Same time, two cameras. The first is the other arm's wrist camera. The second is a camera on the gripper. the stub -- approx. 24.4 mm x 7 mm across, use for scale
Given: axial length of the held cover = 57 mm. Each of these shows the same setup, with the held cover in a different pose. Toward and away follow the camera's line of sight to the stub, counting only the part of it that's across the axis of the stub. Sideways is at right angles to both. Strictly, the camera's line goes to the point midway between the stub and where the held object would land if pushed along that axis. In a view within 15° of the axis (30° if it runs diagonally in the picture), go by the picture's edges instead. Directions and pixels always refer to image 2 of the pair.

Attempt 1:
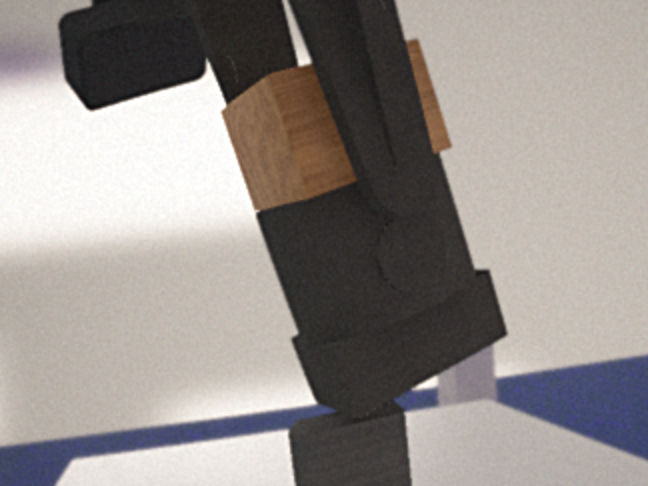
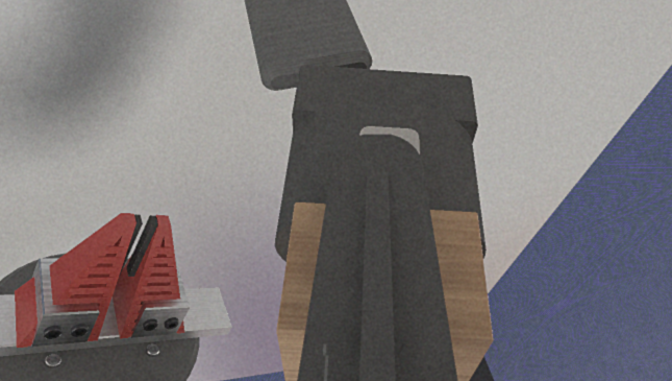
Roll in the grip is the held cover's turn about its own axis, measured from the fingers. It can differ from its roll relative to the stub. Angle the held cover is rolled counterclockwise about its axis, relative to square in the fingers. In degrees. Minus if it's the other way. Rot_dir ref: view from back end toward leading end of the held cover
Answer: -4
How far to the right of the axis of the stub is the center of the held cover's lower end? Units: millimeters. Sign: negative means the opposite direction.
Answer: 10.8
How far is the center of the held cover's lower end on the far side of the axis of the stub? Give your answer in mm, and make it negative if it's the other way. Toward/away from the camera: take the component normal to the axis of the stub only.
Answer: 7.5
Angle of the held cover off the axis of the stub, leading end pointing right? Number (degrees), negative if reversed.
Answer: 17
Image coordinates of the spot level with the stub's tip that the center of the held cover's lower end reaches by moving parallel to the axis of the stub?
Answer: (375, 82)
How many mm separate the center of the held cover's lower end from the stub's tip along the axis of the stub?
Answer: 6.4 mm

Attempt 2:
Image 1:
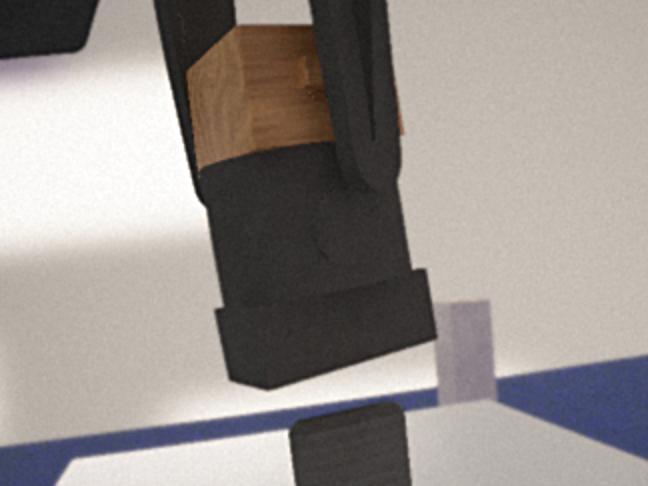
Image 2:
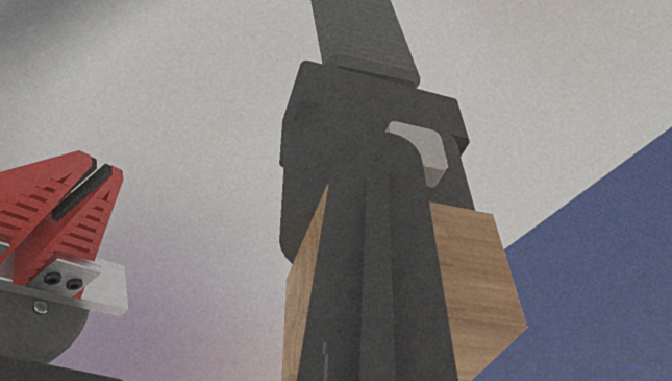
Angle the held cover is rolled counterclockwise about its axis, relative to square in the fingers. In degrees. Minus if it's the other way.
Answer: -21
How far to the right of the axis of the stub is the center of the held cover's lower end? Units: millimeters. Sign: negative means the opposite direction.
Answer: -2.9
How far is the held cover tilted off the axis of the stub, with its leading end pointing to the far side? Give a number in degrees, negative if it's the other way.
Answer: 3
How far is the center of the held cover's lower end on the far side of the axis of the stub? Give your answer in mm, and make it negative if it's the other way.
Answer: 0.1
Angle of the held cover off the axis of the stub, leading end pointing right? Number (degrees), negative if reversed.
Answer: 5
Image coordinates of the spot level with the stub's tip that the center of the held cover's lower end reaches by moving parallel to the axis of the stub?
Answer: (362, 83)
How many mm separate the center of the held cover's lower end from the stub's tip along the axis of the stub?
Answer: 10.1 mm

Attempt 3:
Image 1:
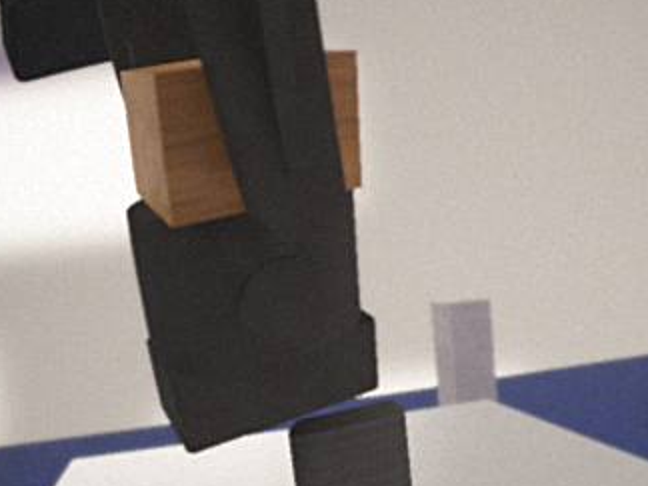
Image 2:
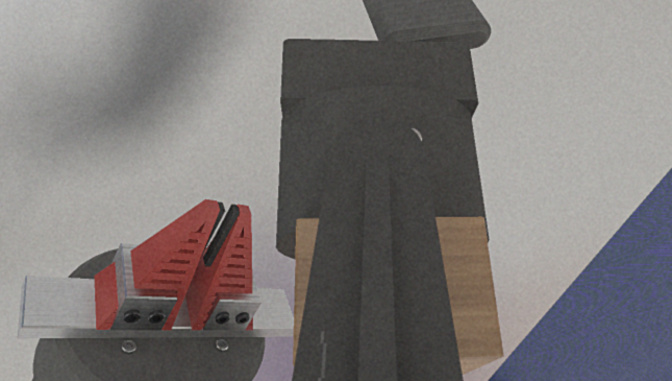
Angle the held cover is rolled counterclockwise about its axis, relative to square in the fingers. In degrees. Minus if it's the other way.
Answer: -4
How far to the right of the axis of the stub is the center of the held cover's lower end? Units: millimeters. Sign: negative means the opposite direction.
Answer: -14.2
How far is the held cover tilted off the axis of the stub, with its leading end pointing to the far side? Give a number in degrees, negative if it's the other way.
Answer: -14
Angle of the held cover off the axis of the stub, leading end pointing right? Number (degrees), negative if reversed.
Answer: 15
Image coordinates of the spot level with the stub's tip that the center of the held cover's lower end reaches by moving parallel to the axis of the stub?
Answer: (369, 54)
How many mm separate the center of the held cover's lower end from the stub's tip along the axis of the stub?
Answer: 5.3 mm
